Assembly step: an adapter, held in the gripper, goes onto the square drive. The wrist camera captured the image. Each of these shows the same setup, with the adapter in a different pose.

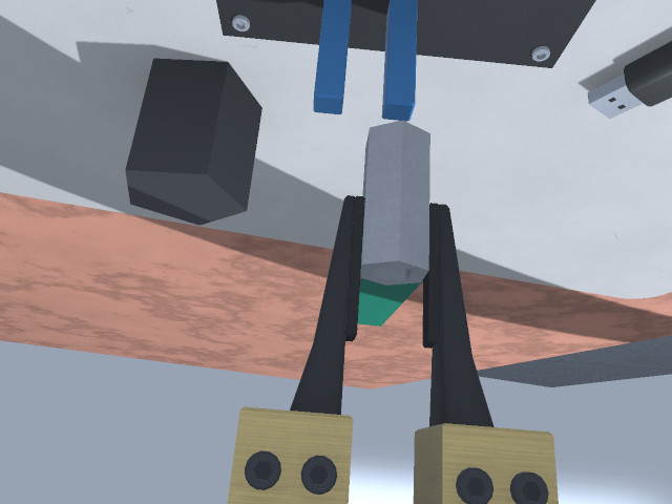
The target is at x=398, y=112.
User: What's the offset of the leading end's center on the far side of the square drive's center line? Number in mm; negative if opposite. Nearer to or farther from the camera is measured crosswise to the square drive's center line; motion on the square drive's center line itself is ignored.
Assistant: 0.0

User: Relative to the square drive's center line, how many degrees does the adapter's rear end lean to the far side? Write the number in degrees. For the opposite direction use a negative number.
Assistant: 0

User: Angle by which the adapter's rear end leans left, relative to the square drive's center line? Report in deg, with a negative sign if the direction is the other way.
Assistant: 0

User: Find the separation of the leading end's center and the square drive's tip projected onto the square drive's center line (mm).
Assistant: 6.8 mm

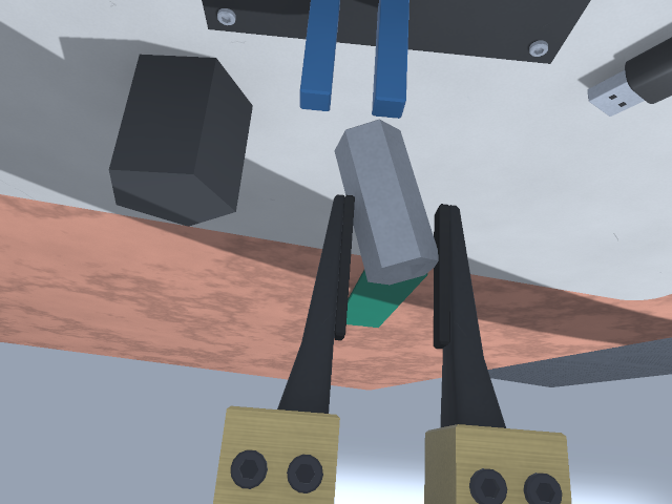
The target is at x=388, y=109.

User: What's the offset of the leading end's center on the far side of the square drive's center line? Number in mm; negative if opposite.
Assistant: 4.1

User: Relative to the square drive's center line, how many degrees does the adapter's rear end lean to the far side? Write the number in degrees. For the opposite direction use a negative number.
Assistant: 1

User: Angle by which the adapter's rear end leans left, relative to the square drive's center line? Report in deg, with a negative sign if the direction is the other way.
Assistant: -17

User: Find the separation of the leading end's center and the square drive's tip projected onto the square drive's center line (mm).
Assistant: 4.7 mm
